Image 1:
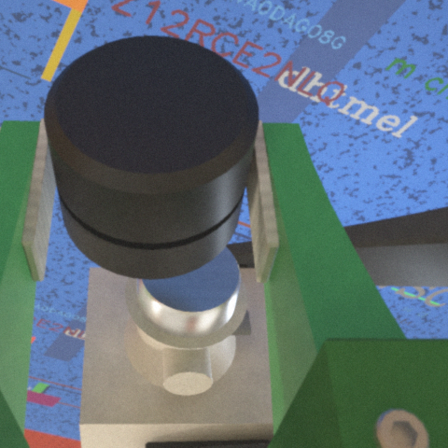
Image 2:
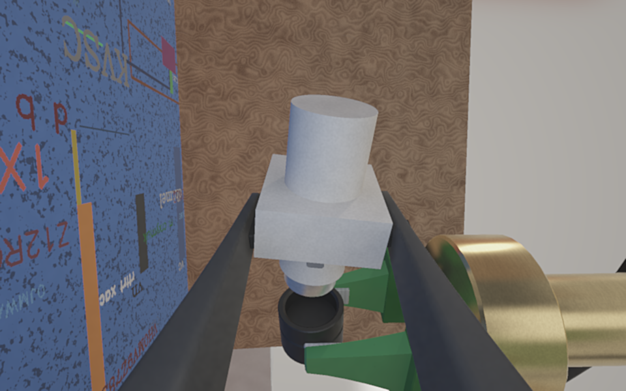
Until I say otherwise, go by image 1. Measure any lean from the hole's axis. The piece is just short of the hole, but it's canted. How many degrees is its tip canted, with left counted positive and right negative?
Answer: -2°
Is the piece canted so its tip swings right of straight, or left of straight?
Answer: Right
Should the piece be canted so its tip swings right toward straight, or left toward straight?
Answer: Left
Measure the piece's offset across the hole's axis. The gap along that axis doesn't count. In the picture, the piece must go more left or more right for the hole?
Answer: More left
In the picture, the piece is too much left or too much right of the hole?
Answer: Too much right
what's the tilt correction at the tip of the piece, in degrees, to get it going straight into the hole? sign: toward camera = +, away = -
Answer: +8°
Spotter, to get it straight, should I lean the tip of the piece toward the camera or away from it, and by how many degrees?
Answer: Toward the camera, 8°
